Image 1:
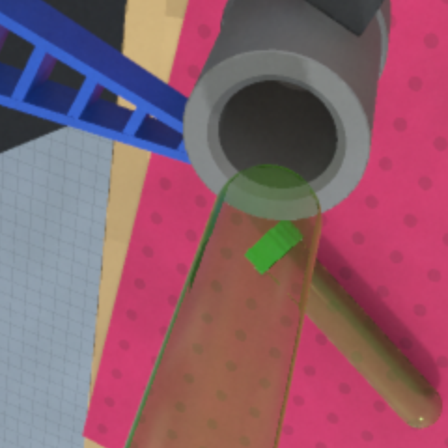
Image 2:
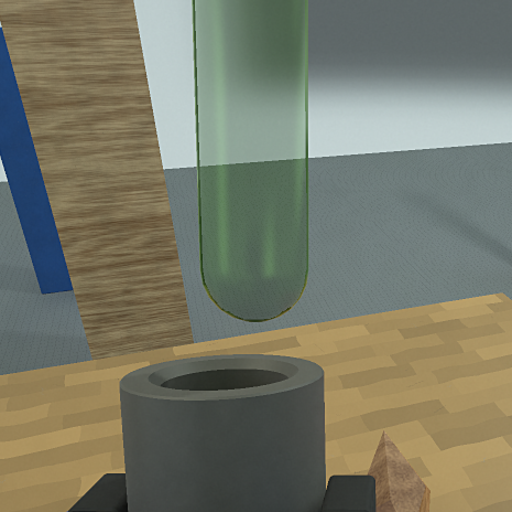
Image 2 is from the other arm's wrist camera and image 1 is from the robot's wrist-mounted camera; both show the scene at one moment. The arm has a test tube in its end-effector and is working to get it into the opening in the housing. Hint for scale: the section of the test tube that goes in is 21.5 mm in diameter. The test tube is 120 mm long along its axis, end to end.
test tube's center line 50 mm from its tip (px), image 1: [232, 343]
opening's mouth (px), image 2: [225, 372]
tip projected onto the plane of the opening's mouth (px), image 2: [257, 368]
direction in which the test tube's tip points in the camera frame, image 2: [-0.02, 0.99, 0.16]
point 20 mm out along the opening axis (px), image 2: [221, 273]
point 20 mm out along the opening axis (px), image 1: [263, 186]
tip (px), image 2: [256, 320]
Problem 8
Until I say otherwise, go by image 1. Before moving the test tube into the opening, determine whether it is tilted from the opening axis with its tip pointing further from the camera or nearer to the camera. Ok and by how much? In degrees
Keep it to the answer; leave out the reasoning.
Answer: nearer, 1 degree
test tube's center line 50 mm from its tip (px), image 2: [252, 64]
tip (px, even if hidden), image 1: [275, 192]
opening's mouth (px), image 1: [276, 140]
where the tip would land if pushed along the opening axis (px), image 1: [281, 169]
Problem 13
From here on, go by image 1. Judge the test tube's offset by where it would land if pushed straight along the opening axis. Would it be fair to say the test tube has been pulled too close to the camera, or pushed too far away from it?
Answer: pushed
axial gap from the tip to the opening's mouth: 10.0 mm
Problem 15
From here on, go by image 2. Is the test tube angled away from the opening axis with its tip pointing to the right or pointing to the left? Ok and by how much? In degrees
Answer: left, 1 degree
